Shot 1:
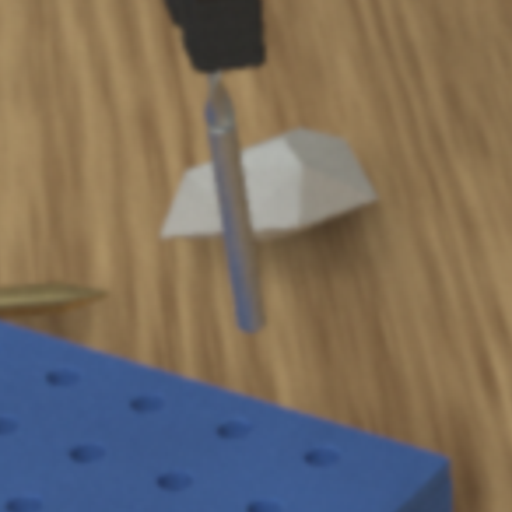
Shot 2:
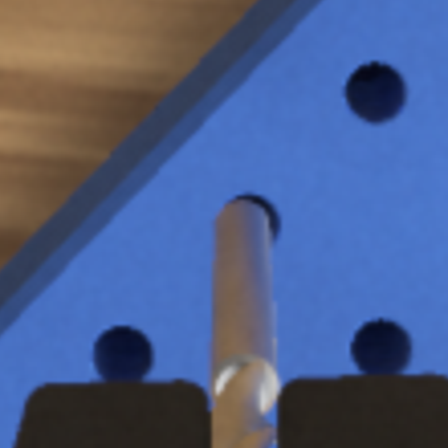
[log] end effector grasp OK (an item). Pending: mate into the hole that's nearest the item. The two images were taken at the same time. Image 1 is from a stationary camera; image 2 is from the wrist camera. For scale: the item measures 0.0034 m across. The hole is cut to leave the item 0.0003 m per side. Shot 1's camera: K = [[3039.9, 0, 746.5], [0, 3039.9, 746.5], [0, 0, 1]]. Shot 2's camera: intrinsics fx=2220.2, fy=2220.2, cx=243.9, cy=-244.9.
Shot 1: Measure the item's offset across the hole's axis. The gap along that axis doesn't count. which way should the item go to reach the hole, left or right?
left
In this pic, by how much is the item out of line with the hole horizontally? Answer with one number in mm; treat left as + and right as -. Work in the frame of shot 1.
-3.2 mm
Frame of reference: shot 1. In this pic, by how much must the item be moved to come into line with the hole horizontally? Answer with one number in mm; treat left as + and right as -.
+3.2 mm
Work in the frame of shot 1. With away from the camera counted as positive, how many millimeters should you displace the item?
-1.0 mm
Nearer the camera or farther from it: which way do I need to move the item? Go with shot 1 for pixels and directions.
Nearer the camera.
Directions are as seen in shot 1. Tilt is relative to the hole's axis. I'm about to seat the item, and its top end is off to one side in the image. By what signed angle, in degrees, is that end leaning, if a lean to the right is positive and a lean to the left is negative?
-3.2°
